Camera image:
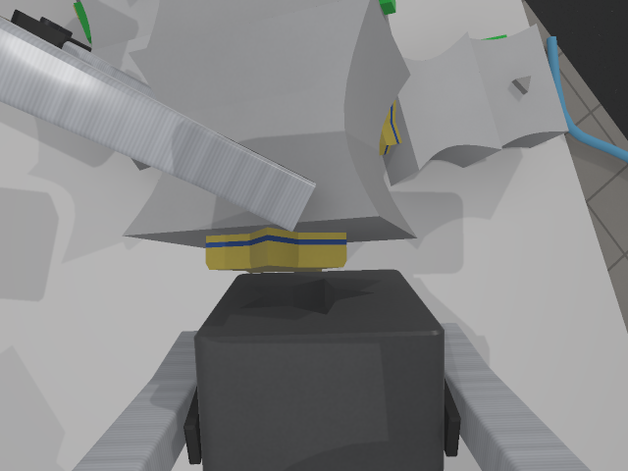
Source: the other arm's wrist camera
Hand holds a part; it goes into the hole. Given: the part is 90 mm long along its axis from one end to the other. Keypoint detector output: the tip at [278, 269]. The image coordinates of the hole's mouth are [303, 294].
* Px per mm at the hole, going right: 4.3
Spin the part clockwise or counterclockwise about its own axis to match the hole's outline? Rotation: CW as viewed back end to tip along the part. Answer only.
Counterclockwise
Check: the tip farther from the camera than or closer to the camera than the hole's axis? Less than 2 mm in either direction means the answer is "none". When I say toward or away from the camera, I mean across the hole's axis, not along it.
none
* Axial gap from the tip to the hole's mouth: 6.3 mm
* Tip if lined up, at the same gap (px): [302, 268]
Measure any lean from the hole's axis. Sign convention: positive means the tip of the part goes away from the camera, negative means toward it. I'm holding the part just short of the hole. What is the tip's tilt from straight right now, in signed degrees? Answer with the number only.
-15
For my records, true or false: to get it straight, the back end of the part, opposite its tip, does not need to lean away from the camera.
True
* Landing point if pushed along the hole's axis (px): [279, 296]
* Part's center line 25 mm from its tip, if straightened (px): [274, 160]
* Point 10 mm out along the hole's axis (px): [301, 252]
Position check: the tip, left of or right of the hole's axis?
Left
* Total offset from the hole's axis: 5.4 mm
